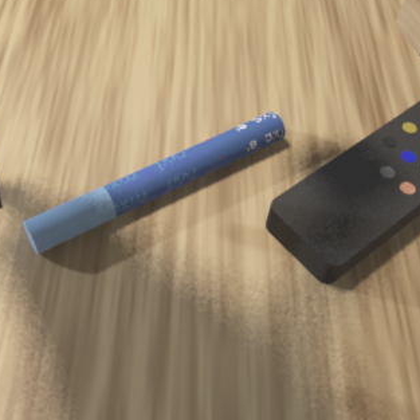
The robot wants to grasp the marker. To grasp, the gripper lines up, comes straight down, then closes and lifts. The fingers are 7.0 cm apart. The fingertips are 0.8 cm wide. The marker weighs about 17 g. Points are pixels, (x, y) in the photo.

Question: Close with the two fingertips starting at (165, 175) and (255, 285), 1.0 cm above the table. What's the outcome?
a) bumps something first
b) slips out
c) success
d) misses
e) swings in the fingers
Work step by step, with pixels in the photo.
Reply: Way in: a finger hits the marker at (158, 169).
Answer: a
